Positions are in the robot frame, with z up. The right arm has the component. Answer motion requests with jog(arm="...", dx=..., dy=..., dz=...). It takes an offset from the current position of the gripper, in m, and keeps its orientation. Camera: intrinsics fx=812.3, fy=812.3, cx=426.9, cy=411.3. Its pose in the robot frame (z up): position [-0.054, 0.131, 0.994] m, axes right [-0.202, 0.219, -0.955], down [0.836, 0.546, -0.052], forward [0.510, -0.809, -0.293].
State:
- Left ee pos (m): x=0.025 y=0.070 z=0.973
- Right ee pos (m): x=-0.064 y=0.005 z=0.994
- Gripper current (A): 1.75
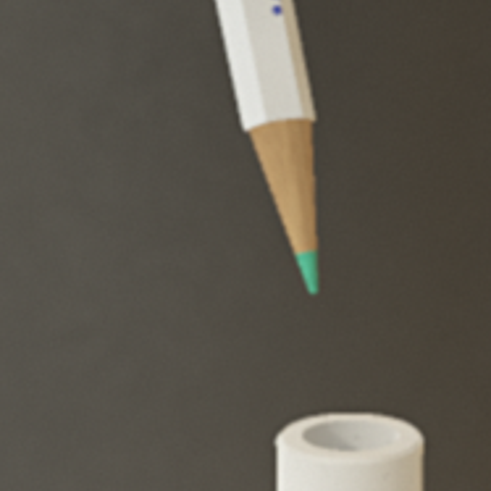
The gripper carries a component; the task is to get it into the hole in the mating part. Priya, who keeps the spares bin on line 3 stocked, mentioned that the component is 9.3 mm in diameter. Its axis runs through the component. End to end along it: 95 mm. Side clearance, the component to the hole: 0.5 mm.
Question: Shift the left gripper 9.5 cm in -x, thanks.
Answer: jog(arm="left", dx=-0.095, dy=0.000, dz=0.000)
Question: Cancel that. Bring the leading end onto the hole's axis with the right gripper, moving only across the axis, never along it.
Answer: jog(arm="right", dx=-0.008, dy=0.029, dz=0.000)
